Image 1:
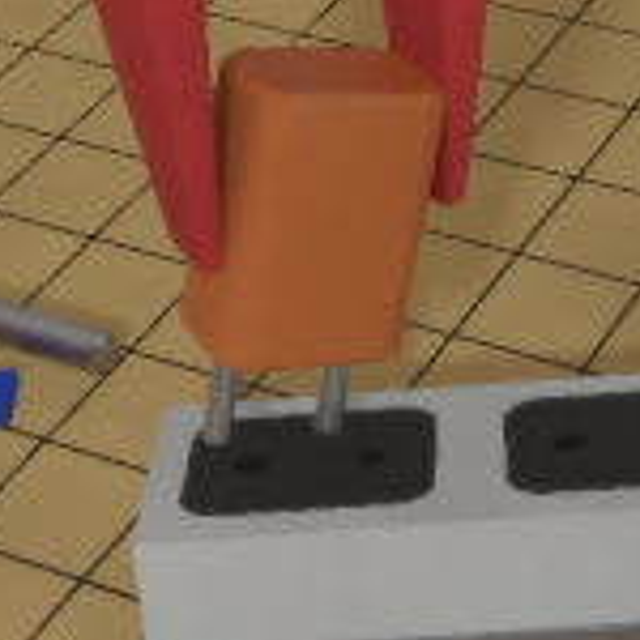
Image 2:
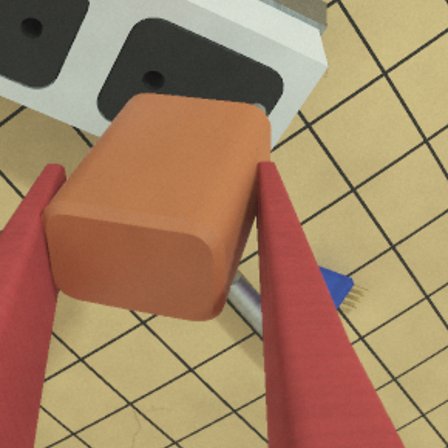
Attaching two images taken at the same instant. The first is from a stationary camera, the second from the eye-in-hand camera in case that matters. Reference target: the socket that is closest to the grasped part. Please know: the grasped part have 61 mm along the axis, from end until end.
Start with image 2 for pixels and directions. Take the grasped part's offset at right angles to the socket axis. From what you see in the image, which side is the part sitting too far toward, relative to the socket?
The right
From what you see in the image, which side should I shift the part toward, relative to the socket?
The left
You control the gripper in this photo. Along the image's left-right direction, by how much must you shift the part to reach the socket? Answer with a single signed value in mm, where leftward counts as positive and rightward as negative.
+7 mm
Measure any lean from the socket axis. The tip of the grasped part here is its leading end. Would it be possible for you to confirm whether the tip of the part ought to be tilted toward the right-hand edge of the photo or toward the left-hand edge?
It ought to be tilted toward the left-hand edge.
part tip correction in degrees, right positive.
-14
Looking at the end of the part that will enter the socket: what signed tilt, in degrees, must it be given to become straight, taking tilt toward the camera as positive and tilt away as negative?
5°
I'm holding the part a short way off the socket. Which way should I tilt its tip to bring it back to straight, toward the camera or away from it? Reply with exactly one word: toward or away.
toward
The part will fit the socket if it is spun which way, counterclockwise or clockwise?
clockwise
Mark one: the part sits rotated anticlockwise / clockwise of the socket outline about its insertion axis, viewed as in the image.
anticlockwise
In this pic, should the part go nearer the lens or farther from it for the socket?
Farther
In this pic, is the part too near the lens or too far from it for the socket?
Too near
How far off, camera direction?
2 mm too close to the camera.
